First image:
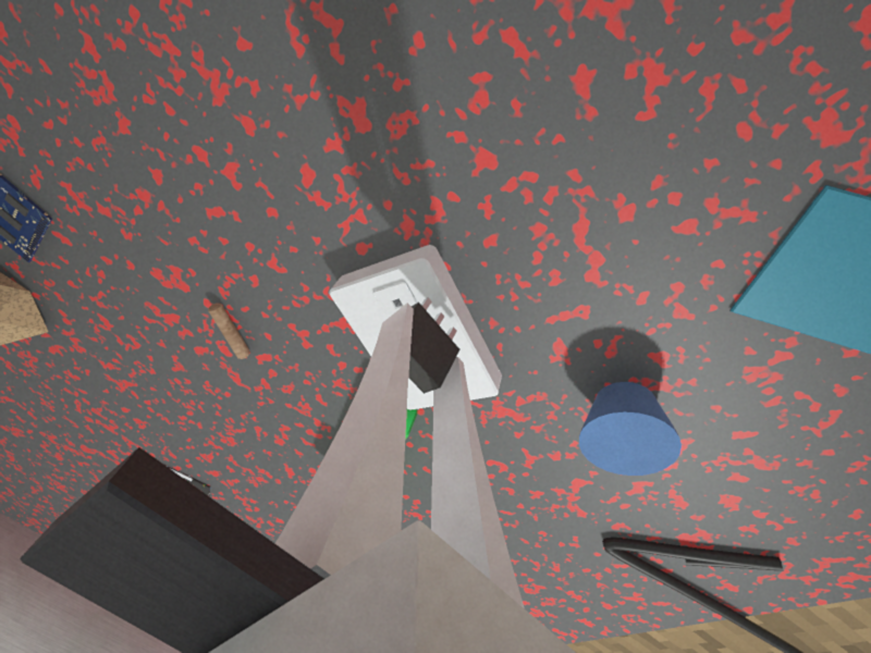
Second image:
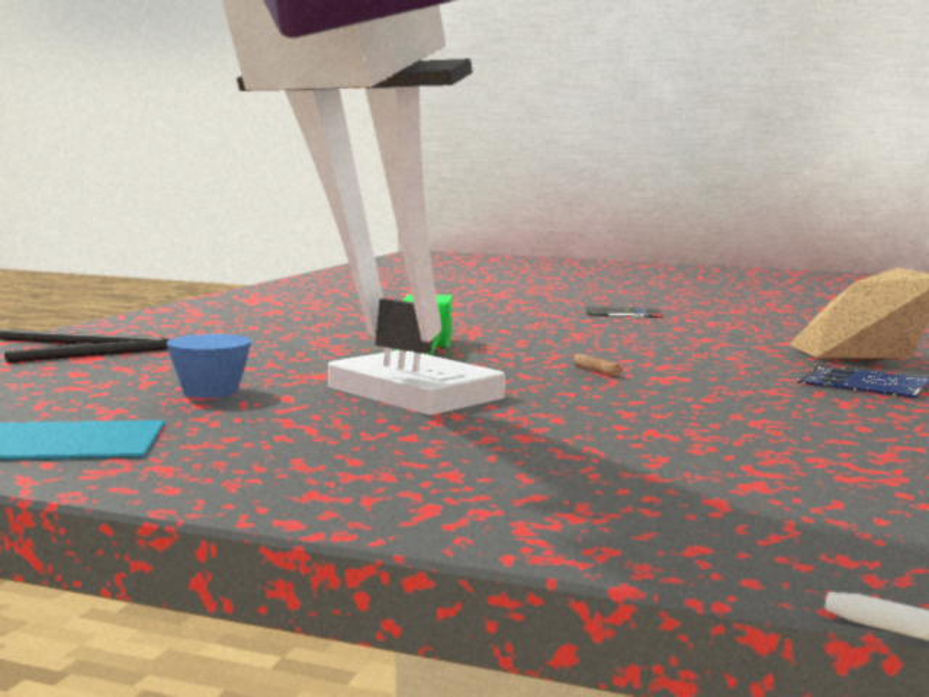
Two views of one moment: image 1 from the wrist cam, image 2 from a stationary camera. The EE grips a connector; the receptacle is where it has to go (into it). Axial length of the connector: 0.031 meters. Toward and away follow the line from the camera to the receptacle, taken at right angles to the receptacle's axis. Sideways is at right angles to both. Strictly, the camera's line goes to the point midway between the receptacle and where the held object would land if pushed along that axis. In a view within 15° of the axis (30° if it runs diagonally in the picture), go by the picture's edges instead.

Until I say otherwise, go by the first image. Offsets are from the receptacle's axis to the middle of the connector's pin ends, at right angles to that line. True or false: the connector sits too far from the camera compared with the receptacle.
False
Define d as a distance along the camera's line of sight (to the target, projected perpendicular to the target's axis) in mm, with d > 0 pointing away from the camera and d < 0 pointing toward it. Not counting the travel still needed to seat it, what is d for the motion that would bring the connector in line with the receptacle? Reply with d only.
12
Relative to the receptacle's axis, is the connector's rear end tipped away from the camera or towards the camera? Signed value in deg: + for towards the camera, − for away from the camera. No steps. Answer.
-5
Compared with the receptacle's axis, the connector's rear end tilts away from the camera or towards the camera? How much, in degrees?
Away, 5°
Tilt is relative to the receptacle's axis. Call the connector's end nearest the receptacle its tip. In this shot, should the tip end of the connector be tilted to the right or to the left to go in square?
It should be tilted to the left.
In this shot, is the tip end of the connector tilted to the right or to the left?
It's tilted to the right.
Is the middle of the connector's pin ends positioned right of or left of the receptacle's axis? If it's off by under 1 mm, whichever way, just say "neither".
Right
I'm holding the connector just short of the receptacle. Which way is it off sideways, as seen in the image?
Right.
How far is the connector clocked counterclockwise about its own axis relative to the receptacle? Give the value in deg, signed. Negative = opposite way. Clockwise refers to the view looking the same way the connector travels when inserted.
15
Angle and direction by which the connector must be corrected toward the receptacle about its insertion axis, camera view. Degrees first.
15° clockwise
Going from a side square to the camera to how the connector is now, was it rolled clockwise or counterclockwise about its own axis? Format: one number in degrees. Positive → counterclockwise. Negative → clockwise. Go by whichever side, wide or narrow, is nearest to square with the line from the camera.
-24
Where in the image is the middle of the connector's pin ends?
[440, 315]
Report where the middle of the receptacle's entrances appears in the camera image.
[406, 318]
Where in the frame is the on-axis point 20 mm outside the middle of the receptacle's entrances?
[390, 348]
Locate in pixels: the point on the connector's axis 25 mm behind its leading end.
[415, 356]
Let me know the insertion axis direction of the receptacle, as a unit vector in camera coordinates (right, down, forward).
[0.26, -0.59, 0.76]
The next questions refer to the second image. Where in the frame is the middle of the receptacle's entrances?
[429, 370]
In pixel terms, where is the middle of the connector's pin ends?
[400, 369]
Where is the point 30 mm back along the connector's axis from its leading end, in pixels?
[407, 303]
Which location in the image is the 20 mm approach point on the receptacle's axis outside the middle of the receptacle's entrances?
[430, 328]
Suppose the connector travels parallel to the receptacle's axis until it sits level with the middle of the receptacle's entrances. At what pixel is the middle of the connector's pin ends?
[400, 375]
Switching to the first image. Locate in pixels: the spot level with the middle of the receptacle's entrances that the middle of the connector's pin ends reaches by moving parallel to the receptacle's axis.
[442, 311]
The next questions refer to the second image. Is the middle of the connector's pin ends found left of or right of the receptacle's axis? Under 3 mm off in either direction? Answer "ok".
Left
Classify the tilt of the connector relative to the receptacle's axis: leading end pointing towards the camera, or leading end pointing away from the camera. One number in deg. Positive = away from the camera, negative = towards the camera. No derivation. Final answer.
-5
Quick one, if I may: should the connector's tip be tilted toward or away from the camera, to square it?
Away
